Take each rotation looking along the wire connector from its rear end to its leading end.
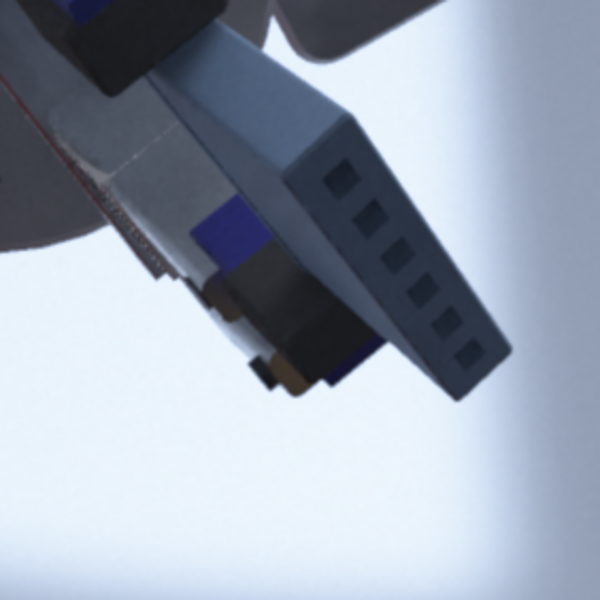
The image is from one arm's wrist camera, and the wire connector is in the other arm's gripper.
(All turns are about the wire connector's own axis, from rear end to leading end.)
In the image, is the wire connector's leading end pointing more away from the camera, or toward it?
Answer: Toward
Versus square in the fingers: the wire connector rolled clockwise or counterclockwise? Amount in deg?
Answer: Clockwise, 5°
